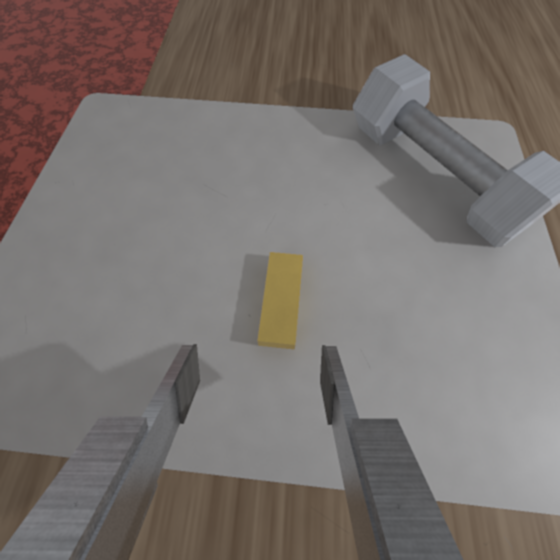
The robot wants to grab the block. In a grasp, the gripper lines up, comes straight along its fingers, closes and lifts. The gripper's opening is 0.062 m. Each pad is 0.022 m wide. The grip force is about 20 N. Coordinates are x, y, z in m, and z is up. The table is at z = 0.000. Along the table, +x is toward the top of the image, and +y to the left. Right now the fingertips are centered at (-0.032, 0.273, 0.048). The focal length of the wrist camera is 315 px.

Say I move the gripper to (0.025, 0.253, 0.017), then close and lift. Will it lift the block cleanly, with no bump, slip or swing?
Yes.
